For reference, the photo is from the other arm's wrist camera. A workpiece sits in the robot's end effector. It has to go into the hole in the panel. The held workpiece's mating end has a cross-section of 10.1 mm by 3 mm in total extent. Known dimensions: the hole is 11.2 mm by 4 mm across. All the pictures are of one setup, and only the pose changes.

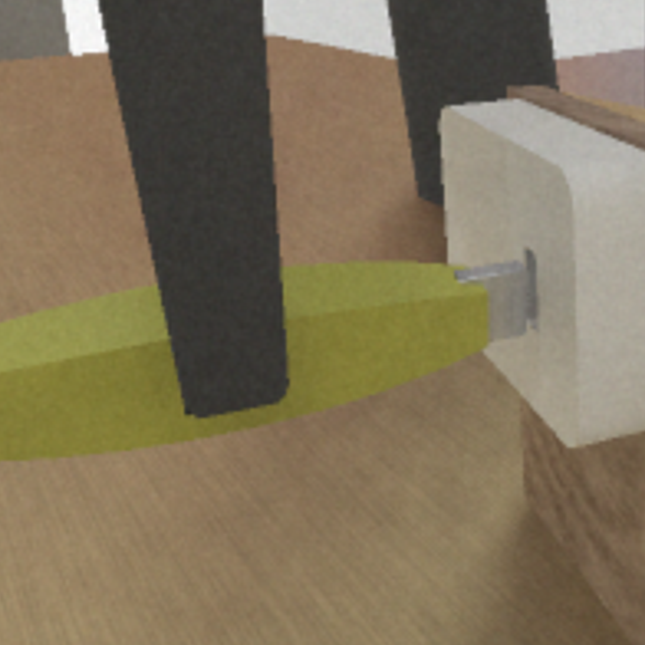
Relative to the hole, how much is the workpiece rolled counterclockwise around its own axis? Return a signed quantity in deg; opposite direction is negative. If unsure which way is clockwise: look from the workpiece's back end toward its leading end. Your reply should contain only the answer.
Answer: -8.5
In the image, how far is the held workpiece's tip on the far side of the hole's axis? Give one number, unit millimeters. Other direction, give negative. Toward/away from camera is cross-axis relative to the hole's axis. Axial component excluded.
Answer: -3
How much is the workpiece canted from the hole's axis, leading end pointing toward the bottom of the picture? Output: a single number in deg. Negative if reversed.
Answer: -0.1
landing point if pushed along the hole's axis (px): (538, 294)
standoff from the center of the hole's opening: 2 mm

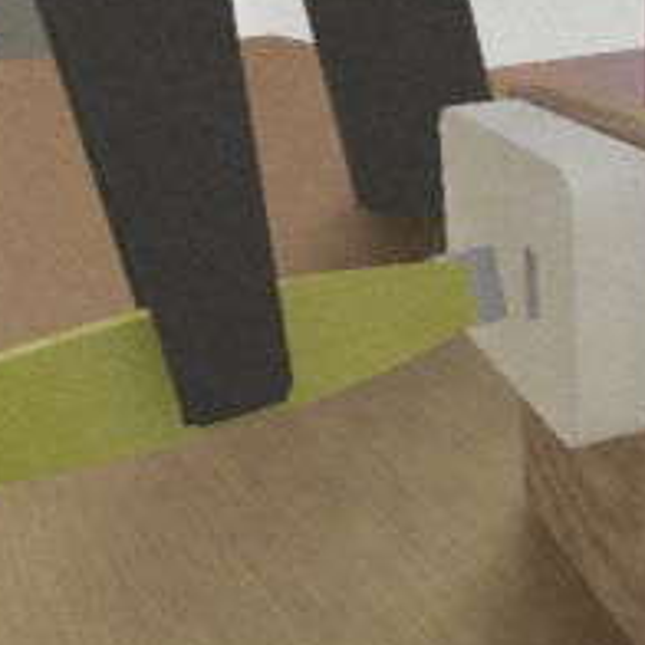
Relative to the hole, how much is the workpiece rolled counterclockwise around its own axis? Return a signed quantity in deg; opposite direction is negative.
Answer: 17.1
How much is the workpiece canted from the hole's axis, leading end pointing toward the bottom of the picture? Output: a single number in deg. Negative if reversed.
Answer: -4.9
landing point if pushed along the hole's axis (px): (528, 275)
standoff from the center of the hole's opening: 5 mm

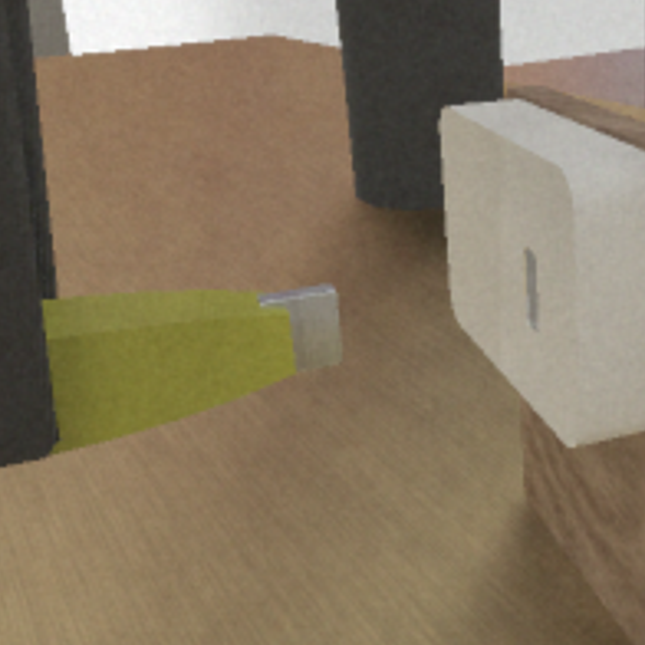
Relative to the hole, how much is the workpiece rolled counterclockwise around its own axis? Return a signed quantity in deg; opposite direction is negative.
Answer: 0.0
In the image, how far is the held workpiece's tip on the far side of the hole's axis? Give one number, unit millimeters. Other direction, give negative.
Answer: 0
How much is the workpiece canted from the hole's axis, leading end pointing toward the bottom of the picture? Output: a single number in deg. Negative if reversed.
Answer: 0.0
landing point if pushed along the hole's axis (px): (531, 289)
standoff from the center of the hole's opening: 26 mm

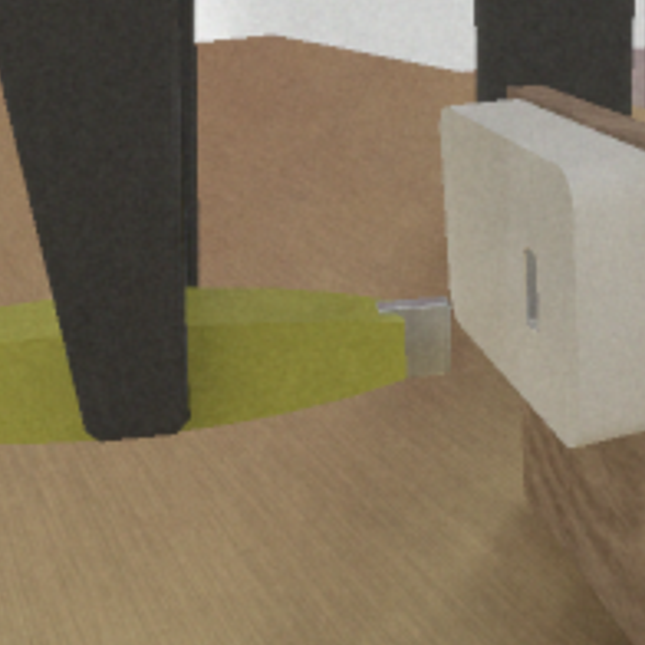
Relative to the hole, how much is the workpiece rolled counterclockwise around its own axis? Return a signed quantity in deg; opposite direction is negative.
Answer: -0.4
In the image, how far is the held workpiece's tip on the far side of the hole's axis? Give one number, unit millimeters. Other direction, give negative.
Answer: 2
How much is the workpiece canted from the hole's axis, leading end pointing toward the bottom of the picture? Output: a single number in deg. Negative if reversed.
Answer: 5.7
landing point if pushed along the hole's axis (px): (530, 319)
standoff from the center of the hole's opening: 12 mm

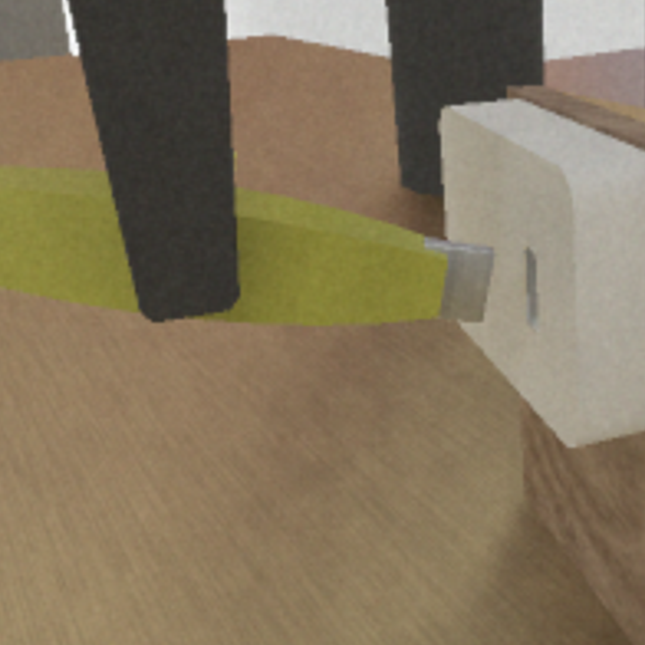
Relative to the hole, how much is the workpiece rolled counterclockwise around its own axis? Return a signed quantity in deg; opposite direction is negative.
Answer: -0.2
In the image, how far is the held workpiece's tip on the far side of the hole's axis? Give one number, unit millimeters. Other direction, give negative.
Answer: -1
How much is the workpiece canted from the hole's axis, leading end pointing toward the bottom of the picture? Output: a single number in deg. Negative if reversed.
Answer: 16.9
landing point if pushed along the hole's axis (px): (530, 278)
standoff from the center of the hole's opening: 6 mm

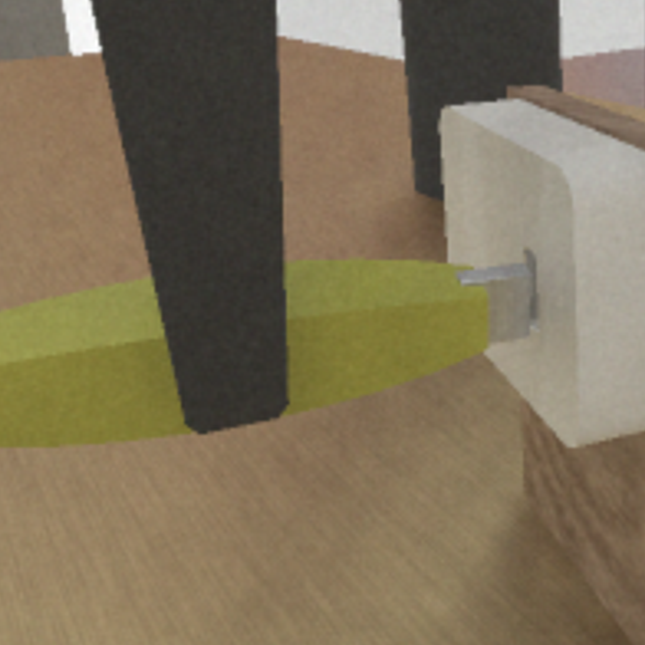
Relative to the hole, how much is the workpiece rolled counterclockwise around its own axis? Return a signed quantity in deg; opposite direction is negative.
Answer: -11.7
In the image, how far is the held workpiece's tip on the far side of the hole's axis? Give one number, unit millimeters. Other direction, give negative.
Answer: -4
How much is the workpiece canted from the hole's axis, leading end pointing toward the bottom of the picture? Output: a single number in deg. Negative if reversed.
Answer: 1.6
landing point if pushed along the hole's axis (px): (543, 297)
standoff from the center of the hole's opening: 2 mm

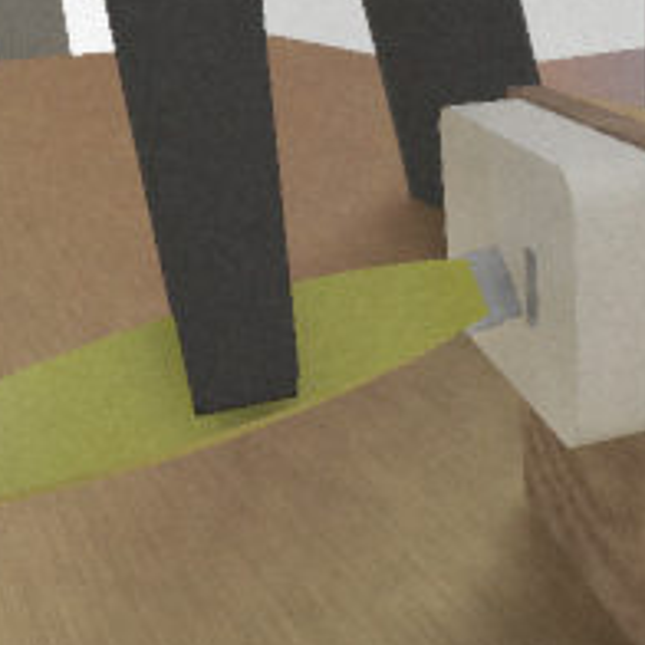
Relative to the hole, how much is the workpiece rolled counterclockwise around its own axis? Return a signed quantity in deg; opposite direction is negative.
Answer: 32.3
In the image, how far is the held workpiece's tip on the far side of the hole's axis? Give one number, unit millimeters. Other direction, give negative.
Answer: 1
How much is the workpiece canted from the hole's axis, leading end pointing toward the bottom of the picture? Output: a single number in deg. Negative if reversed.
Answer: -7.2
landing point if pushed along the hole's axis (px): (527, 277)
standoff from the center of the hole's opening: 3 mm

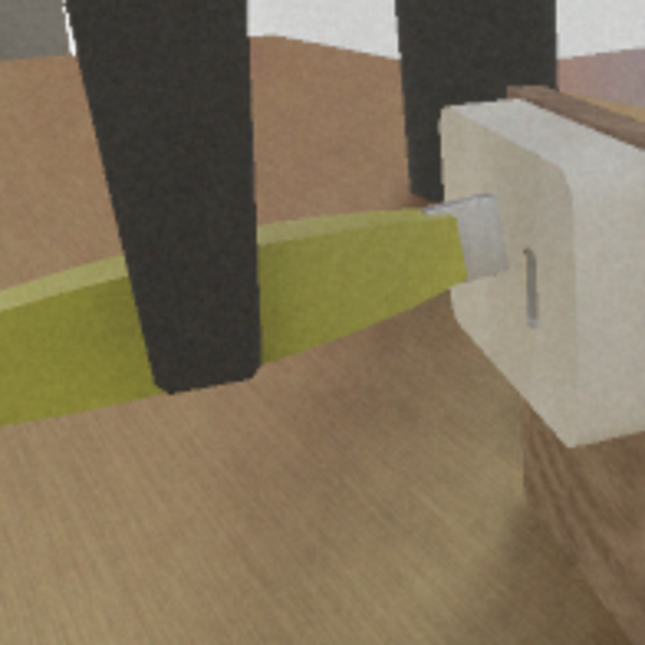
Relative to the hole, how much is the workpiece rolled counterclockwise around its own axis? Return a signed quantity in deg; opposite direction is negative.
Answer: 6.5
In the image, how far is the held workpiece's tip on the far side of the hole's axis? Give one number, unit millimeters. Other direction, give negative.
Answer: -7
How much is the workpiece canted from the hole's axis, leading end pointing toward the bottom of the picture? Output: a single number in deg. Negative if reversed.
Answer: -5.1
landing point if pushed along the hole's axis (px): (538, 225)
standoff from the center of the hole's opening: 5 mm
